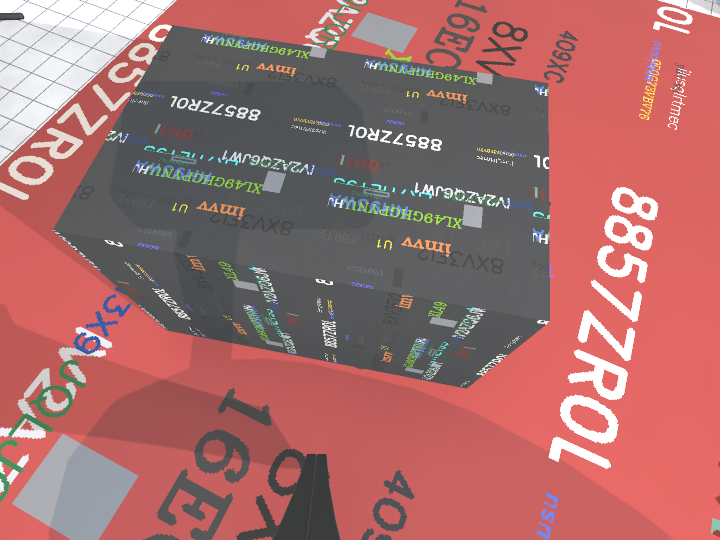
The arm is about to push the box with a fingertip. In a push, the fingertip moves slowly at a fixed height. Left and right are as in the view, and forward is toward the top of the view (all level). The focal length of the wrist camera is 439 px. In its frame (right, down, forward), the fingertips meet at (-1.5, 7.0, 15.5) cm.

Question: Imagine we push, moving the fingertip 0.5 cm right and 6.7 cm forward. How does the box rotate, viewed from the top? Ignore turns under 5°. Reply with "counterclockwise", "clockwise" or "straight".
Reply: straight

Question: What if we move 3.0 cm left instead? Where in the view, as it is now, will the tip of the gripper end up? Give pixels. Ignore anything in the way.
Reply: (231, 468)
